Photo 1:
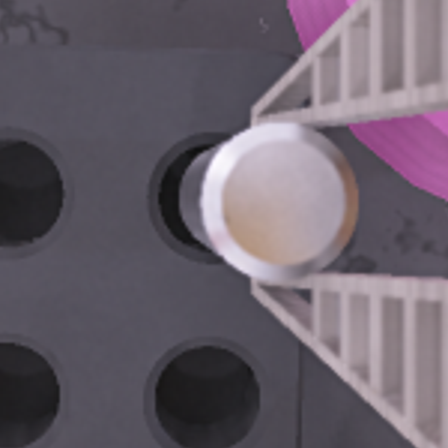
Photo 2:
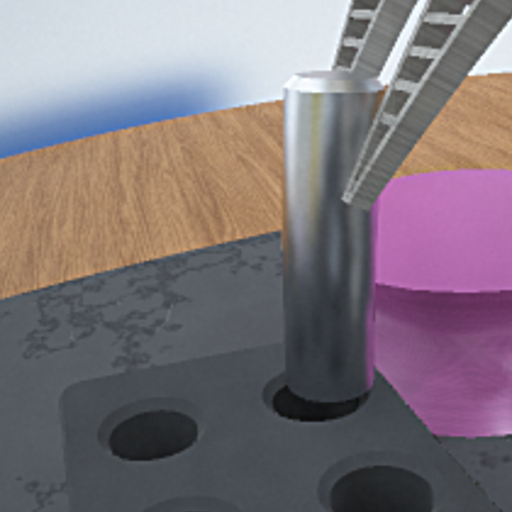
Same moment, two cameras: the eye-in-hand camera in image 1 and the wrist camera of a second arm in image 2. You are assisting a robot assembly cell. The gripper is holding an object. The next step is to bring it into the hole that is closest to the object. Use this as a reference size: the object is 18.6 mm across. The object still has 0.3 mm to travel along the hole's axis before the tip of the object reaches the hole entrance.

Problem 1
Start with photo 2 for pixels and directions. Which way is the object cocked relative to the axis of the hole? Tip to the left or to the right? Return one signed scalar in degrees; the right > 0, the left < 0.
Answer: -1

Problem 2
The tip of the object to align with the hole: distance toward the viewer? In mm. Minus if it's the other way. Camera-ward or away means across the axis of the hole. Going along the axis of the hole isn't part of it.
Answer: 1

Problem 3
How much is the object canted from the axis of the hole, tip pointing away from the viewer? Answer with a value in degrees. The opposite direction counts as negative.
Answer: -1

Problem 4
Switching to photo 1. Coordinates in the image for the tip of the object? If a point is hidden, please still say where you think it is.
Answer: [231, 198]

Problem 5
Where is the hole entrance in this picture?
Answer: [212, 198]

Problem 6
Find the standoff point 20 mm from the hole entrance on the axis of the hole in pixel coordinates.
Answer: [220, 200]

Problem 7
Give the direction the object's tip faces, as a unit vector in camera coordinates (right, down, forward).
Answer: [-0.06, -0.03, 1.00]

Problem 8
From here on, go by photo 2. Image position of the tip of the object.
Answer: [330, 387]

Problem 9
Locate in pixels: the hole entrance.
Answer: [315, 392]

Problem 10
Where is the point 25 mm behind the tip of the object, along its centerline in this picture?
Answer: [329, 277]

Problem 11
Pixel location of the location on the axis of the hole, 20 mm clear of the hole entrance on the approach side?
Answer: [312, 305]

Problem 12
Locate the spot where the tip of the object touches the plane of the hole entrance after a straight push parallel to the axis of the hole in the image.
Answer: [330, 388]

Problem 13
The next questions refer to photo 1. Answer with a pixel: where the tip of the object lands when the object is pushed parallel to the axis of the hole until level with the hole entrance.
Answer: [231, 198]
